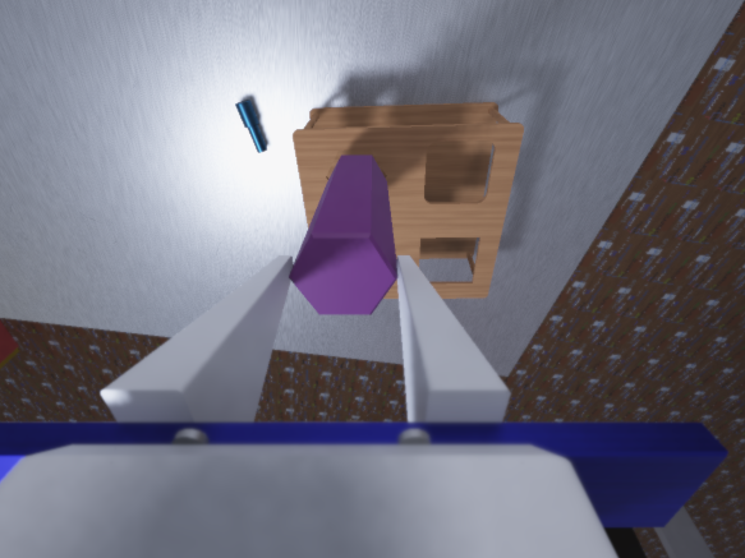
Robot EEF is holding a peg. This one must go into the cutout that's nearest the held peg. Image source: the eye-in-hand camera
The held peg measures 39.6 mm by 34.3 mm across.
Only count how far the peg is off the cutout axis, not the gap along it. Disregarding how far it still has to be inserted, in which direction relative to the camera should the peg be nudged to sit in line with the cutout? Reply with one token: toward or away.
away
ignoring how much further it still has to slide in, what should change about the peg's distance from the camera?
make it farther
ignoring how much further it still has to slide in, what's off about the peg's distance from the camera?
it's too close
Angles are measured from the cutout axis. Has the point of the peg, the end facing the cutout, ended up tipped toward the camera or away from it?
Away from it
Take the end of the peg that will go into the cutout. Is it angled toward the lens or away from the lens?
Away from the lens
